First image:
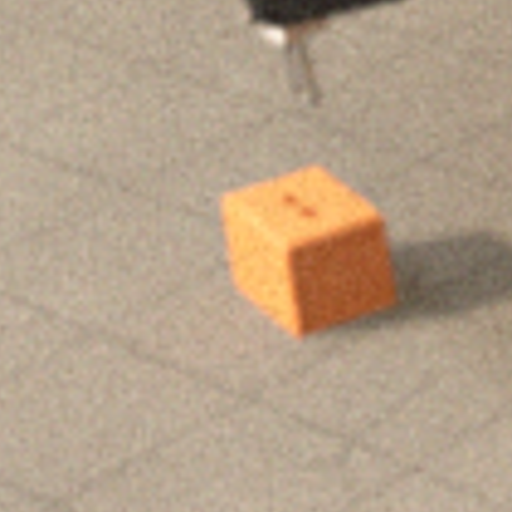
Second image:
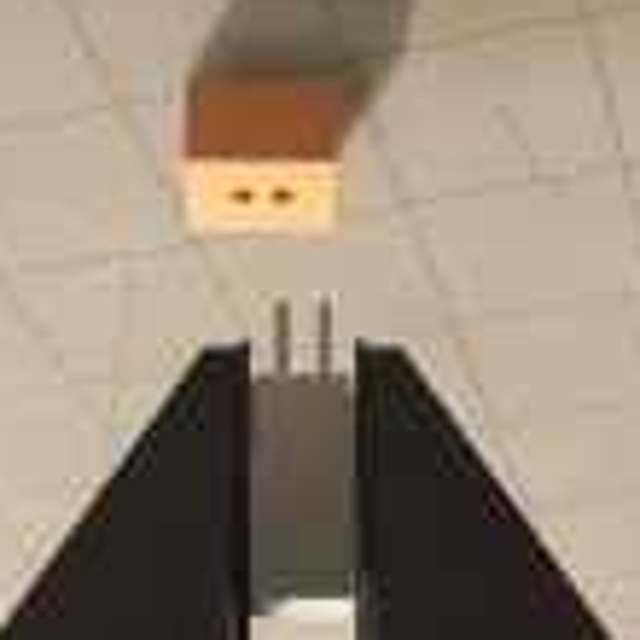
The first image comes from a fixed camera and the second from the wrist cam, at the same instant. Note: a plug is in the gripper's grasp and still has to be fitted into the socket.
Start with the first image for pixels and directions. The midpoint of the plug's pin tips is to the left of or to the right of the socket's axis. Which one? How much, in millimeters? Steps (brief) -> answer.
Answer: Tip at x=304, y=99, socket at x=302, y=204
Gap along the axis ≈ 11.8 mm
Pushed straight in, it lands at x=321, y=217
Its miss has a component of 17.4 px to the right
Scale that way ≈ 11.03 px/mm
Offset = 17.4 / 11.03 = 1.6 mm
Answer: right, 1.6 mm
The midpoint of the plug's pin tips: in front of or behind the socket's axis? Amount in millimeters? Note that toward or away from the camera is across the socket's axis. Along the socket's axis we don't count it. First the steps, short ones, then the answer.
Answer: The first image: tip at x=304, y=99, socket at x=302, y=204
The second image: tip at x=303, y=306, socket at x=262, y=196
Let g be the gap along the axis, d the offset away from the first image's camera, and s the offset to the right in the first image
s ≈ 1.6 mm
In the first image it looks 9.3 mm out along the axis: 0.9 g + 0.44 d = 9.3
In the second image it looks 3.5 mm across the axis (right is positive): -0.93 d + 0.36 s = 3.5
Solving: g = 11.9 mm, d = -3.1 mm
Answer: in front, 3.1 mm
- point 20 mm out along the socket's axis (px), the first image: x=272, y=4
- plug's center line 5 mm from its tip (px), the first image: x=293, y=50
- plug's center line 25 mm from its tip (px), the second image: x=302, y=585
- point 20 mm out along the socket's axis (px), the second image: x=259, y=390
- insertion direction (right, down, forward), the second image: [0.00, -0.74, 0.67]
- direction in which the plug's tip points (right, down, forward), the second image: [0.00, -0.79, 0.61]
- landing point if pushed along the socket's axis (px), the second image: x=303, y=194
